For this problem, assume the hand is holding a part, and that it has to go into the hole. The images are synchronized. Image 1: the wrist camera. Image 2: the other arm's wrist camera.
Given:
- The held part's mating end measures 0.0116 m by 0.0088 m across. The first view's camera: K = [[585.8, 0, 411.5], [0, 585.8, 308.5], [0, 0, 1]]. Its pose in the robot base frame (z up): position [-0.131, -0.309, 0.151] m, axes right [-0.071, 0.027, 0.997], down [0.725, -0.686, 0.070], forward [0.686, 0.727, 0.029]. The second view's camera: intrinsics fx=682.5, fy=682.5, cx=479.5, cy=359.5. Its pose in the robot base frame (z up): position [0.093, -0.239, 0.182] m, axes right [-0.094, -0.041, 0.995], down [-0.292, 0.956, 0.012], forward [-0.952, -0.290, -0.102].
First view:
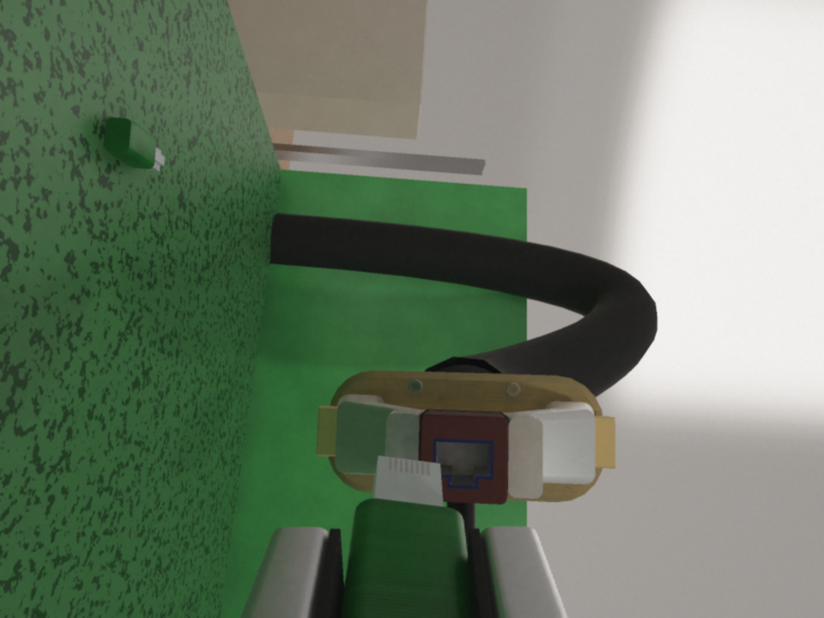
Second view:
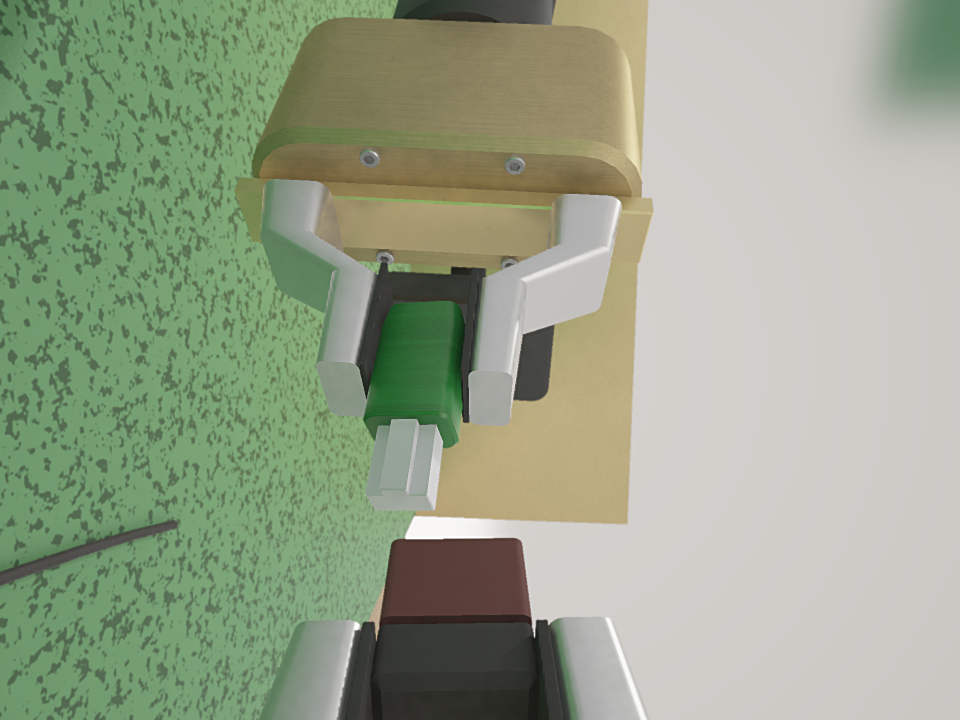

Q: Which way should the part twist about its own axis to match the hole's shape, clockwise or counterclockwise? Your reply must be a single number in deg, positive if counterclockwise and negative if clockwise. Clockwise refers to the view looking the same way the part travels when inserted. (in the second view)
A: 8.7
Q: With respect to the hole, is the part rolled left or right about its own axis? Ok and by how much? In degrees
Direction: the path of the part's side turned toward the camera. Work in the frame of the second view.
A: left, 8.7°
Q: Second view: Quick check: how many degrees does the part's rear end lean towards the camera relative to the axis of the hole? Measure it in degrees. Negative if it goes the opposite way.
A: 30.6
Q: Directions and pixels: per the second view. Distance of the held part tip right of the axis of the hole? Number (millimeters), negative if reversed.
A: -11
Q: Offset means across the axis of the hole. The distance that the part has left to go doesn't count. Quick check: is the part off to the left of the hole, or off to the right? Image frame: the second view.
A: It's off to the left.
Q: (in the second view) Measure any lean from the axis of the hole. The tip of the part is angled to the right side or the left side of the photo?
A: It is angled to the left side.
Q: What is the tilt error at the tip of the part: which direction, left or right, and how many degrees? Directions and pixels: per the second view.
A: Left, 2.7°
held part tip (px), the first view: (406, 472)
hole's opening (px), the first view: (463, 459)
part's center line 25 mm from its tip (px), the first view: (405, 582)
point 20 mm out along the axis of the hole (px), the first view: (463, 472)
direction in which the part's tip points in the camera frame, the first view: [0.00, -0.39, 0.92]
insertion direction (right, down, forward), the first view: [0.09, 0.12, 0.99]
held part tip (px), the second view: (400, 503)
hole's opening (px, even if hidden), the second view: (457, 587)
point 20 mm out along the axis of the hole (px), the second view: (457, 510)
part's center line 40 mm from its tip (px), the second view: (426, 334)
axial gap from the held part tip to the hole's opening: 22 mm
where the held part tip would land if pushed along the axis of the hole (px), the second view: (388, 587)
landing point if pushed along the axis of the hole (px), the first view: (415, 457)
